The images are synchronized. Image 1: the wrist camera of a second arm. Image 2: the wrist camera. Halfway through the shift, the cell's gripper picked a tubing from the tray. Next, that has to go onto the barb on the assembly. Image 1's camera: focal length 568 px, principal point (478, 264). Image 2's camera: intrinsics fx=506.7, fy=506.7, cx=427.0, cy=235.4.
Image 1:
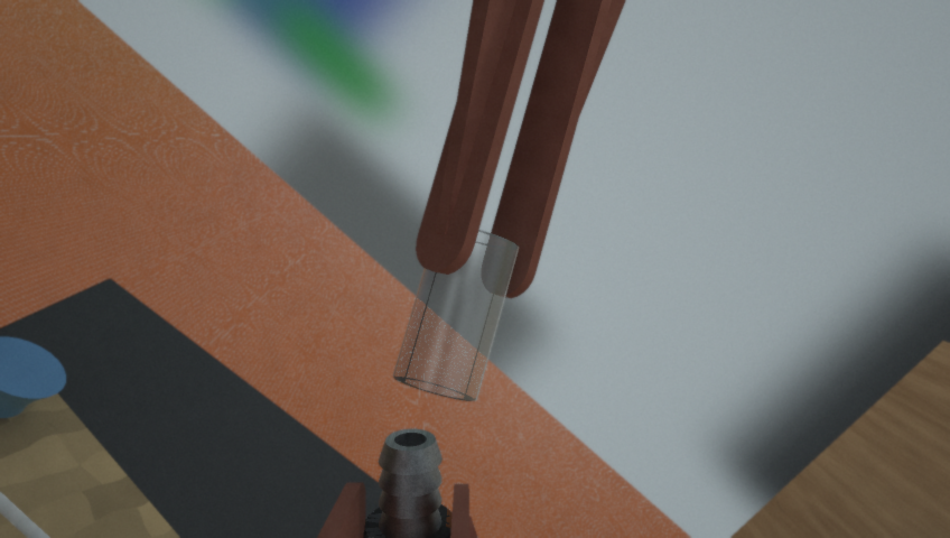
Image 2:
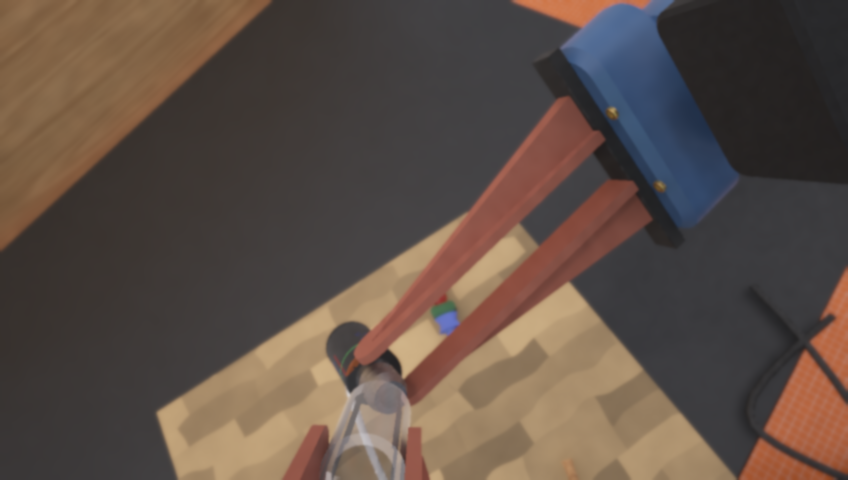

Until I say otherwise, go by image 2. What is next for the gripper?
Tilt the tubing's rear end 21° right, pivoting on its leading end. Move the tubing 7 mm right. Then slide it straight on.
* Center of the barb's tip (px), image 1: (410, 439)
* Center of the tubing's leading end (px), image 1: (434, 388)
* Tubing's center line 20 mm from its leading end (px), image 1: (458, 303)
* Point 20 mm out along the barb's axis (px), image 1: (410, 351)
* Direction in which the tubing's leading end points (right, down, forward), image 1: [-0.27, 0.96, -0.11]
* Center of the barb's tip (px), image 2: (390, 397)
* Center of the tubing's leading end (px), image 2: (377, 412)
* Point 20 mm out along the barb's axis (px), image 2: (410, 423)
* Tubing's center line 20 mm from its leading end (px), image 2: (370, 443)
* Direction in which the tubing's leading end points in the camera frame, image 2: [-0.01, -0.05, 1.00]
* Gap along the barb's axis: 10 mm
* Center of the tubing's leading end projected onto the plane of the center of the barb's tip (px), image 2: (369, 400)
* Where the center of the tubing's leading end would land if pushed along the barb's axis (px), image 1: (434, 429)

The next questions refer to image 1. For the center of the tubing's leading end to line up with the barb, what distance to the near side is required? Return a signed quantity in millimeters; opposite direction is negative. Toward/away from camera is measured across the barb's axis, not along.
5

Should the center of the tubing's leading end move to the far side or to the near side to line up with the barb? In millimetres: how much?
5 mm to the near side

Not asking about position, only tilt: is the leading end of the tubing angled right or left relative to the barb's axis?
Left

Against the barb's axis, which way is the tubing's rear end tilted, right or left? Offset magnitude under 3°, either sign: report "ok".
Right
